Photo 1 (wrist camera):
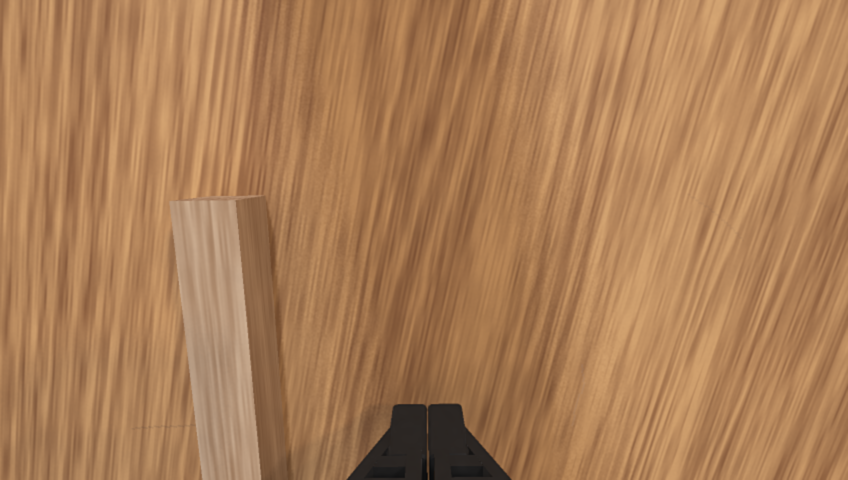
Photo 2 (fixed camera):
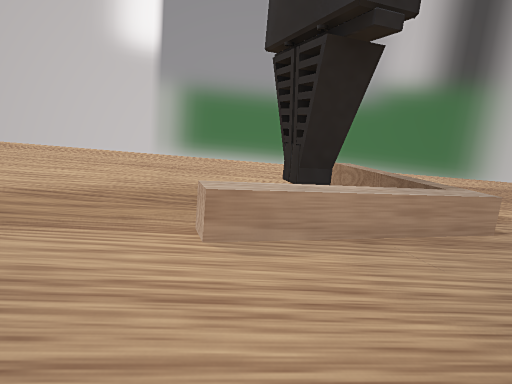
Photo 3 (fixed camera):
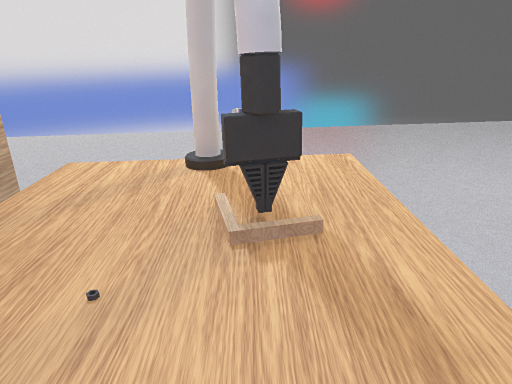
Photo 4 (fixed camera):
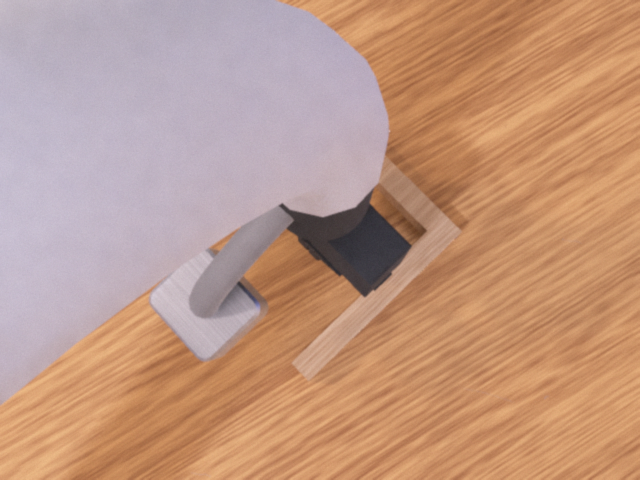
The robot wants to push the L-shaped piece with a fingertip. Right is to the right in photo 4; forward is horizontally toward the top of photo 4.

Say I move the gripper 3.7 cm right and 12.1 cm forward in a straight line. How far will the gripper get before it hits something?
About 4.5 cm
